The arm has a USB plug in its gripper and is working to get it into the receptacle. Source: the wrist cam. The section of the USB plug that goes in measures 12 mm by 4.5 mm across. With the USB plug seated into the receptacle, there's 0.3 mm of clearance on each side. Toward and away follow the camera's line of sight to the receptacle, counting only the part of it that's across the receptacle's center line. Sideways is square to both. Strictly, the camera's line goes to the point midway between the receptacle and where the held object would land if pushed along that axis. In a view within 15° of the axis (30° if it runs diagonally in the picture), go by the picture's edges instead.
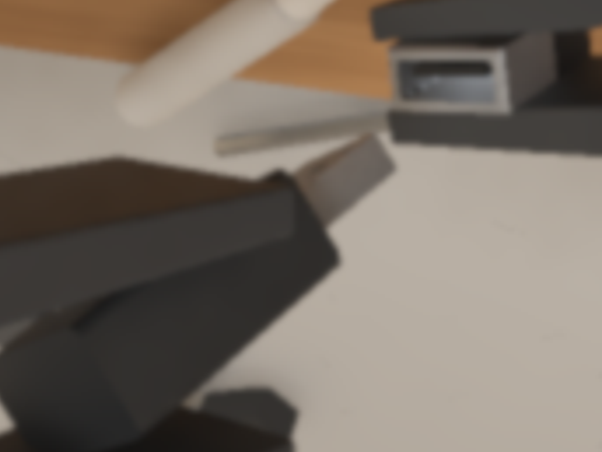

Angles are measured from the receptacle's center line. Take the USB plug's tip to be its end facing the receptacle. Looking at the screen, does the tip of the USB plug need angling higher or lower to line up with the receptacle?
Lower

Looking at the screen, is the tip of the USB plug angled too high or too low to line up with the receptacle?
Too high

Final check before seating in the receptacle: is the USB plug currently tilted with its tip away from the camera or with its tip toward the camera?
It is tilted with its tip 14° toward the camera.

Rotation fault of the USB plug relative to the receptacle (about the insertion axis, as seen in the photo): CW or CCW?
CCW

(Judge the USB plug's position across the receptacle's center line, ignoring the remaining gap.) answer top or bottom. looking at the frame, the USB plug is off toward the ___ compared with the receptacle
bottom

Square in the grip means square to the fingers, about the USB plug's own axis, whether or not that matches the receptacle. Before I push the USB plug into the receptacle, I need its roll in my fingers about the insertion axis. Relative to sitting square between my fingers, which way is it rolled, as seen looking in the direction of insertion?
Counterclockwise

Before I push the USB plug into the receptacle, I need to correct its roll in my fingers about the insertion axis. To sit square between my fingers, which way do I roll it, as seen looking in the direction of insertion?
Clockwise

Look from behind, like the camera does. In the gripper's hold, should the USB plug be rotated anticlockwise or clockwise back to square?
It should be rotated clockwise by 24 degrees.
